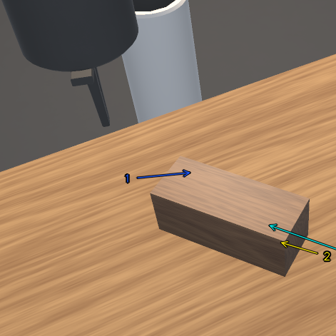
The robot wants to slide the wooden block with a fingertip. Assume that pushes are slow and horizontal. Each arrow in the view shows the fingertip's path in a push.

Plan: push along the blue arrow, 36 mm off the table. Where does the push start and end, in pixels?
From [137, 177] to [189, 172]

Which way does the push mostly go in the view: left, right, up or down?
right

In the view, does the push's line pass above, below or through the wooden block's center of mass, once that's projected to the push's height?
Above it

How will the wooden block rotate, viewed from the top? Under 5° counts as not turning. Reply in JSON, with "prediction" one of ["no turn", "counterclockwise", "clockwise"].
{"prediction": "clockwise"}
